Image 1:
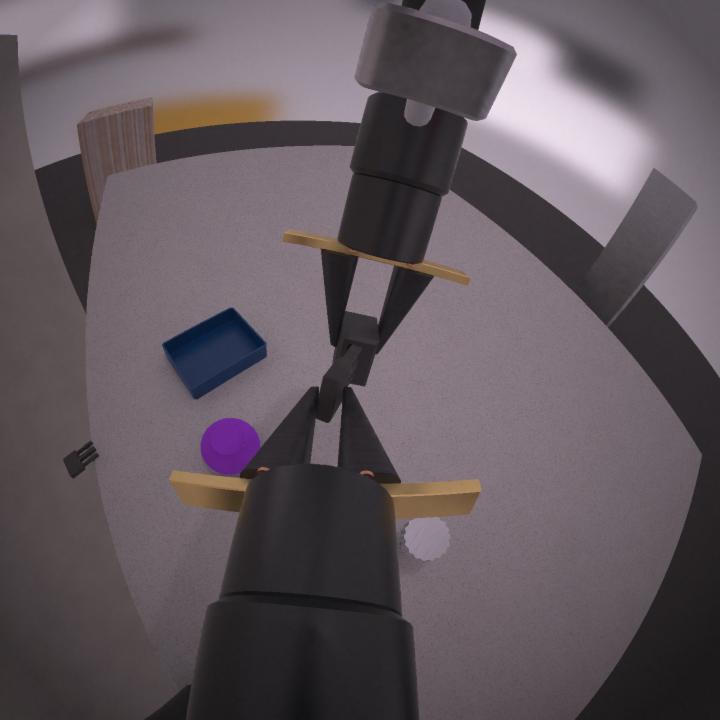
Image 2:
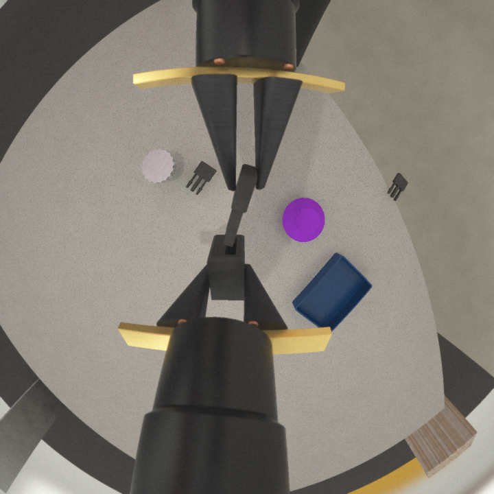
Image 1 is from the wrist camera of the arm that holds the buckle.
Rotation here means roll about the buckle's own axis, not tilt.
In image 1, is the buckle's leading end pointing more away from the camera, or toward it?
away
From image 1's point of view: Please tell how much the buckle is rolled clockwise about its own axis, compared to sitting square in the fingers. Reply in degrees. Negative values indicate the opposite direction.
15
